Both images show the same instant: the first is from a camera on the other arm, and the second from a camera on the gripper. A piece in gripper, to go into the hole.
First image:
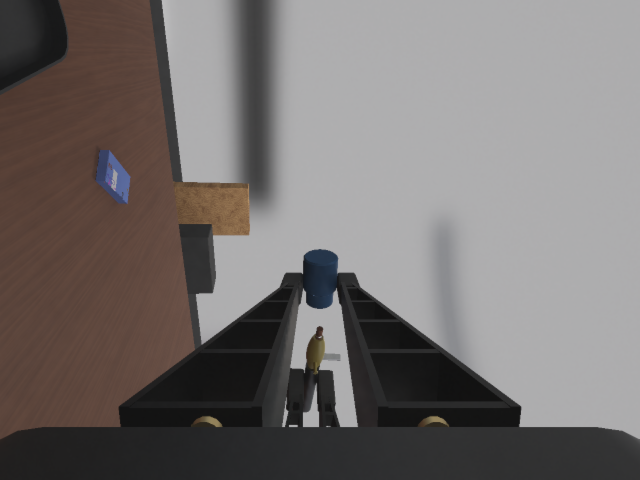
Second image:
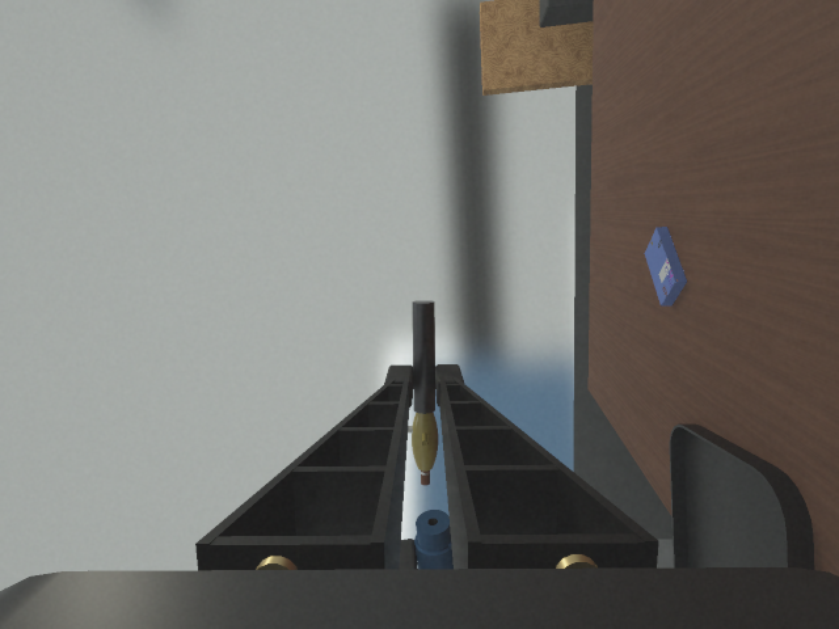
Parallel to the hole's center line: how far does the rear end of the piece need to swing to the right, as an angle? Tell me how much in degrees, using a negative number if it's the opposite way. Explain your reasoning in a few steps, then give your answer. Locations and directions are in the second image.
Tip at [425, 483]
50 mm back along its center line: [424, 360]
If it were straight, that would be at [410, 367]
The difference has a component of 15.1 px to the right
At about 2.68 px/mm, that's 15.1 / 2.68 = 5.6 mm
Its rear end leans asin(5.6 / 50) = 6° that way, so its tip points to the left
Answer: -6
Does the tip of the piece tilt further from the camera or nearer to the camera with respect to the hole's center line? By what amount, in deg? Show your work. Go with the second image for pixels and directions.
If it were straight, the piece would be seen about 53° from end-on
It's seen about 60° from end-on
Its rear end leans 60 - 53 = 7° further from the camera, so its tip points nearer to the camera
Answer: 7° nearer
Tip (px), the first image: [320, 328]
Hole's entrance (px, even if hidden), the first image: [319, 300]
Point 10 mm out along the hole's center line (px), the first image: [318, 316]
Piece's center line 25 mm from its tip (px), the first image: [314, 358]
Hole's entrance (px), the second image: [432, 521]
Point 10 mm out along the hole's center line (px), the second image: [430, 501]
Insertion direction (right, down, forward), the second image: [0.12, 0.95, 0.28]
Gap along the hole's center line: 18.4 mm
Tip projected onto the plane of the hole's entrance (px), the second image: [430, 521]
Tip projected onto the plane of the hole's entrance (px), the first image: [321, 300]
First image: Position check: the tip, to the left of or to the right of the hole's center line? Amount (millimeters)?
0.9 mm right
